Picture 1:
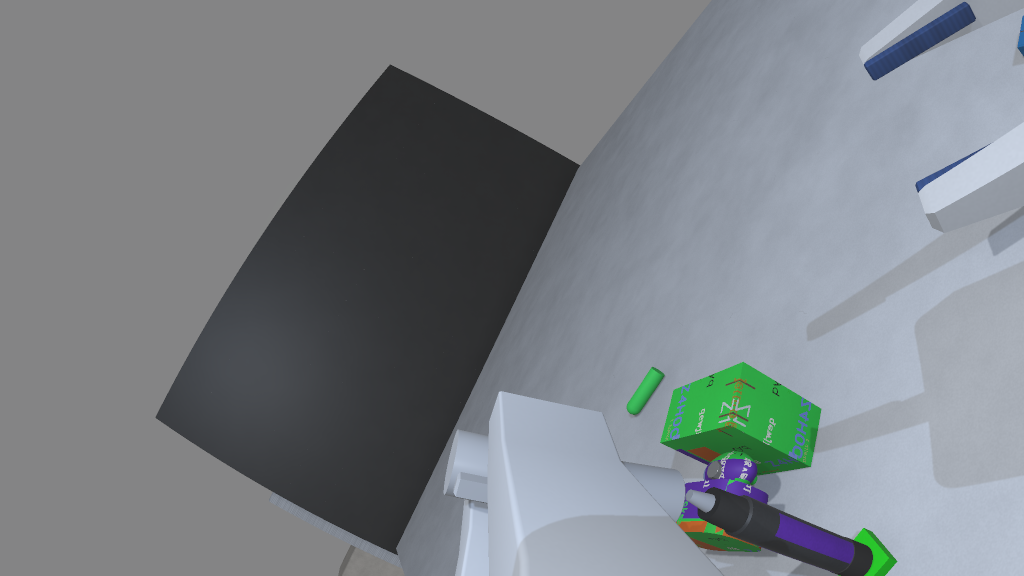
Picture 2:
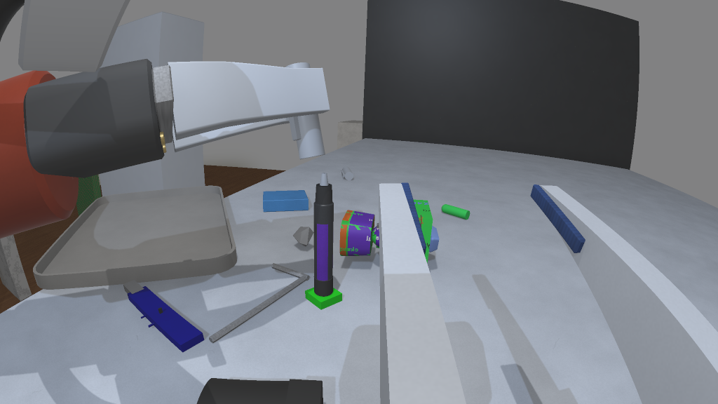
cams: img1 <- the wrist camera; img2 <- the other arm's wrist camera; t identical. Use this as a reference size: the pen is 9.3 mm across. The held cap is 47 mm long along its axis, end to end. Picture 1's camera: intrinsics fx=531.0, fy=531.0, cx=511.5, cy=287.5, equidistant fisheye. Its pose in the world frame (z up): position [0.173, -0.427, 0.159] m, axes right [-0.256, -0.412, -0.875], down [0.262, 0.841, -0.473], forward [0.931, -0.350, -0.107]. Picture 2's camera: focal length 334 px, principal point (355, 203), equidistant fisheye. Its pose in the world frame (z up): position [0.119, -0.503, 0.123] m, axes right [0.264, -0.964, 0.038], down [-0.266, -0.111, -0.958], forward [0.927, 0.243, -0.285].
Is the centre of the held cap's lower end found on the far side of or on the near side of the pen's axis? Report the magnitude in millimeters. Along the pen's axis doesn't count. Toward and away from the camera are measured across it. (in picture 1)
8.1 mm to the near side
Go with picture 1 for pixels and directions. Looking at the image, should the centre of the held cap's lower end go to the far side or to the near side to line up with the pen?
far side
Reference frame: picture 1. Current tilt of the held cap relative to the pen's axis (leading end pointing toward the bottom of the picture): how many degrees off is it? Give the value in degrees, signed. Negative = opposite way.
-14
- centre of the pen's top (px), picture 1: (689, 495)
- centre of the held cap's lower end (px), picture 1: (670, 499)
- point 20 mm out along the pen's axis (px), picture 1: (620, 464)
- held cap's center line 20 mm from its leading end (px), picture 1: (583, 487)
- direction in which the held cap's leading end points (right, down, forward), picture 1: [0.96, 0.24, 0.12]
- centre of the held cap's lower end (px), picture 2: (312, 157)
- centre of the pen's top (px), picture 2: (324, 173)
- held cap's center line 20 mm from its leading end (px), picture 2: (305, 117)
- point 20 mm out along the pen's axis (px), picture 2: (325, 135)
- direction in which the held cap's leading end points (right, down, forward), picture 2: [0.17, 0.97, 0.16]
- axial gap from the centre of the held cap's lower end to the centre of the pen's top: 9.4 mm
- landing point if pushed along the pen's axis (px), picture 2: (312, 175)
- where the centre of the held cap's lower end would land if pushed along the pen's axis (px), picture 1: (702, 512)
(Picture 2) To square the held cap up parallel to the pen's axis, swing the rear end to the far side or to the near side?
near side
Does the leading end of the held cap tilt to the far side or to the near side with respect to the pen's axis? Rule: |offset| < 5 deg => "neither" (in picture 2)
near side
